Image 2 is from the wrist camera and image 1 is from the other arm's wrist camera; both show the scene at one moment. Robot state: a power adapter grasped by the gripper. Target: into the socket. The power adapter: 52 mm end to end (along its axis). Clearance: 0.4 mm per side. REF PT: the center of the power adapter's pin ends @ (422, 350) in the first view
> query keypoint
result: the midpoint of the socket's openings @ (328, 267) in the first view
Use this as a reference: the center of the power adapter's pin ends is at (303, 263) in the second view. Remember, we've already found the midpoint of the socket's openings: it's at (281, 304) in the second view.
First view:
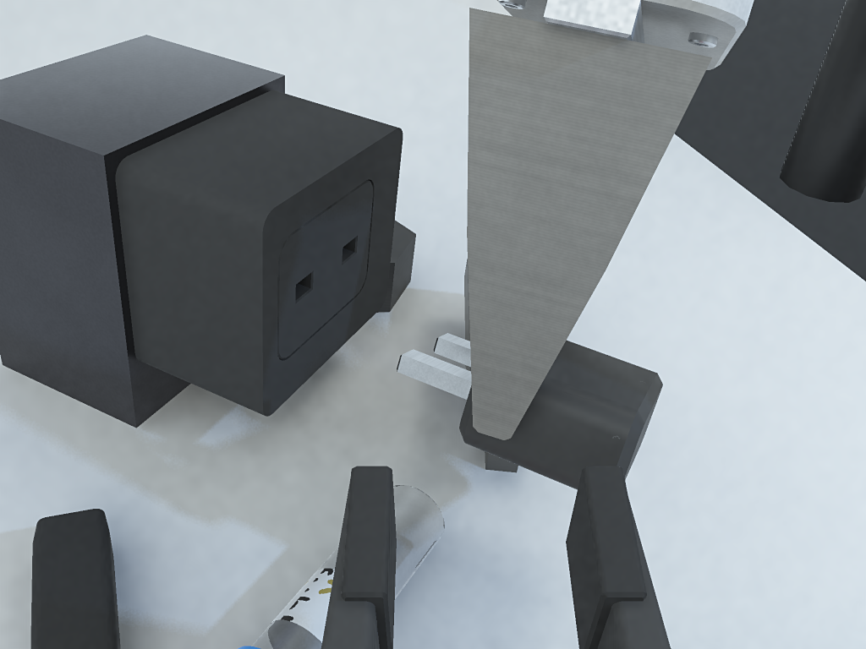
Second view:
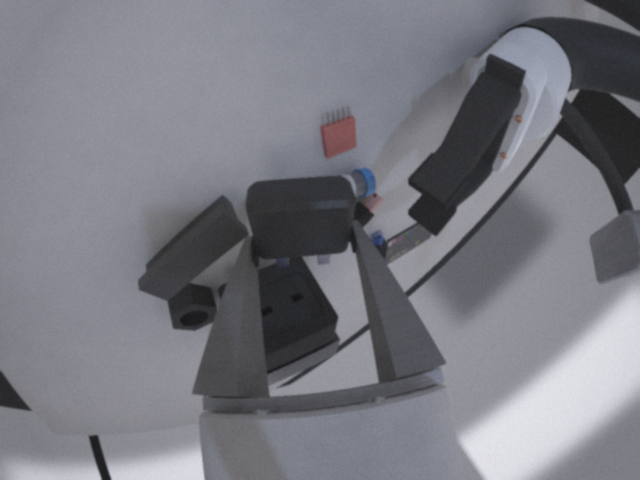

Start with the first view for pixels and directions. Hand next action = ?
Roll the power adapter 21.4 deg counterclockwise, as seen from its rear end. Shift the power adapter 11 mm up in the image and 13 mm away from the camera. Then slide it straight in.
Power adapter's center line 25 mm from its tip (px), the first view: (524, 389)
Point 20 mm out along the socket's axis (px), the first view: (397, 293)
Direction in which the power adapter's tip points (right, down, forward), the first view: [-0.90, -0.33, 0.29]
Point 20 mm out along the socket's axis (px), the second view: (278, 289)
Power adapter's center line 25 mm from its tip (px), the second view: (301, 233)
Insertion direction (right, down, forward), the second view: [-0.02, 0.63, 0.78]
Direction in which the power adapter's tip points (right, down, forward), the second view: [-0.02, 0.63, 0.78]
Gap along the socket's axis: 35 mm
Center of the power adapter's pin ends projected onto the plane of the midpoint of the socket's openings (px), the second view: (304, 293)
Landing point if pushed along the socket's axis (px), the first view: (290, 299)
